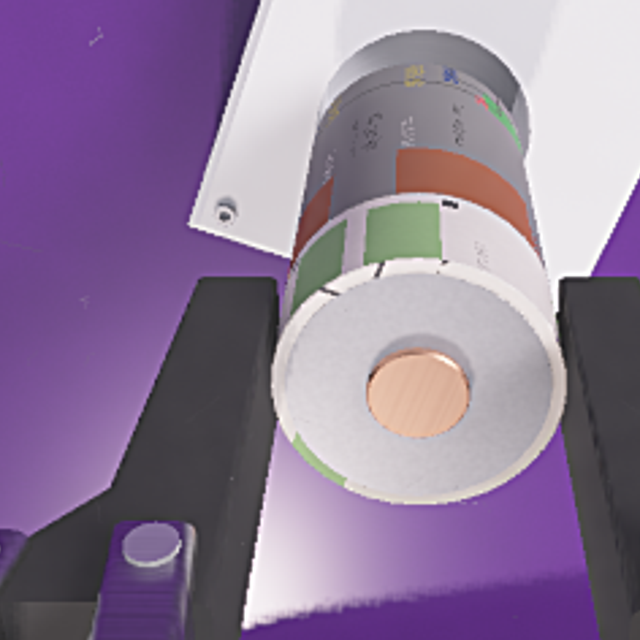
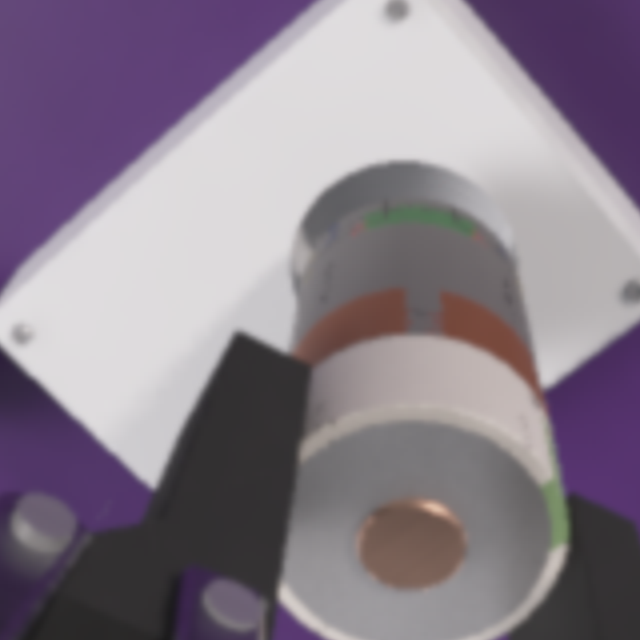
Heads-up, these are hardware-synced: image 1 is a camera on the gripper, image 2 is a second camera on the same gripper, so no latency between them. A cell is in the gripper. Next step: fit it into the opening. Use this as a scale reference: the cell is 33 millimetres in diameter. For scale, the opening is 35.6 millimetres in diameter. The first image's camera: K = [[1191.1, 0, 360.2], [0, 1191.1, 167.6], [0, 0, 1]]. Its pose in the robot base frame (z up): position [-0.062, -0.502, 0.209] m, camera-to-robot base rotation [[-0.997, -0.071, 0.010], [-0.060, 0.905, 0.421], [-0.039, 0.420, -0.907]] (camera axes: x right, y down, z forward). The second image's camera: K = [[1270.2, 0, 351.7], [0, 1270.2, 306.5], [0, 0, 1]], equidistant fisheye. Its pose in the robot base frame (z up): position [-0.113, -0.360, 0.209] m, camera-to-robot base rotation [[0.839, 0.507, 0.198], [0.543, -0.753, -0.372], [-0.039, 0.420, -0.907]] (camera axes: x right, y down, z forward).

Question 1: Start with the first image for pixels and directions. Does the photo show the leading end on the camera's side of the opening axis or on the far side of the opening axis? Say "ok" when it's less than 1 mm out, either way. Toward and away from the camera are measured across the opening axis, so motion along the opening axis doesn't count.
ok
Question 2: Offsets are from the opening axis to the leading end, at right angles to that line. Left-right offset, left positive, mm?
1.2 mm
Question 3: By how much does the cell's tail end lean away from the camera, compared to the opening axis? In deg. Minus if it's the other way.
+0.1
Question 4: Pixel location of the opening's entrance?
[423, 132]
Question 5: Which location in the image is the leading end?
[416, 161]
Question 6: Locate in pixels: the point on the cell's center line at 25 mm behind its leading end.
[416, 236]
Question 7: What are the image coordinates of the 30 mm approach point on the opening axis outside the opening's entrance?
[424, 214]
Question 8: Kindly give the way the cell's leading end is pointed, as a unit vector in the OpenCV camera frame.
[0.04, -0.42, 0.91]
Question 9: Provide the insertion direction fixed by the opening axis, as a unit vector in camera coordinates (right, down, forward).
[0.04, -0.42, 0.91]
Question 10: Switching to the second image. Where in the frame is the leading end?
[410, 301]
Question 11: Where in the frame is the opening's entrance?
[403, 268]
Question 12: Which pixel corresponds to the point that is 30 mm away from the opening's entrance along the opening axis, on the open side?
[403, 356]
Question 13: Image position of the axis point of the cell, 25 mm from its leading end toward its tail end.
[411, 381]
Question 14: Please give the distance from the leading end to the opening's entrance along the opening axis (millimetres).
11.4
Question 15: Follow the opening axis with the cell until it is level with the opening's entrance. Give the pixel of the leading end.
[410, 271]
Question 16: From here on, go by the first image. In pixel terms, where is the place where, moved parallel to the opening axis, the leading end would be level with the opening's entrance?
[416, 132]
